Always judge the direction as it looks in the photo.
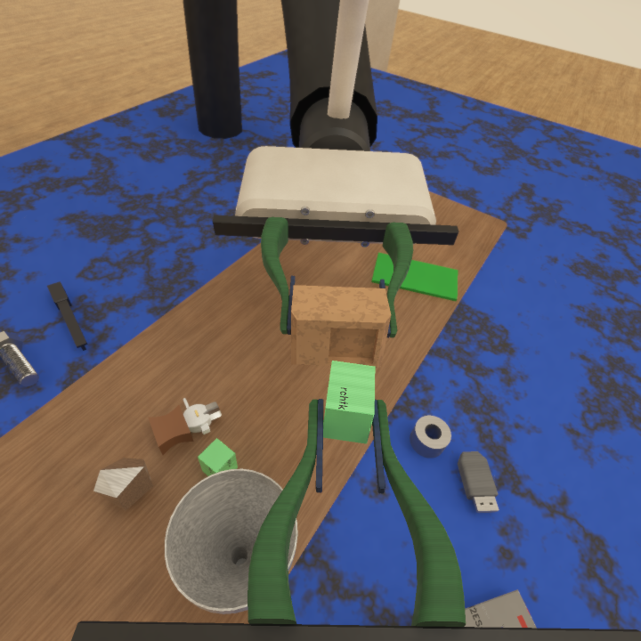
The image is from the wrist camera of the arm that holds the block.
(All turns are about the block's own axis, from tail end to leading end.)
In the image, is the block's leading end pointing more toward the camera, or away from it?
away
